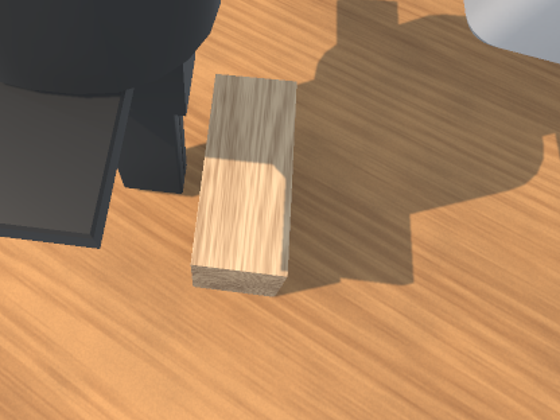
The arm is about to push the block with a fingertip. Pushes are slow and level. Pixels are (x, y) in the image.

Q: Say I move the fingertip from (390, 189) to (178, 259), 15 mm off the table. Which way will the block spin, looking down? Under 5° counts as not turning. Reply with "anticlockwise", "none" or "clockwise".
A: clockwise
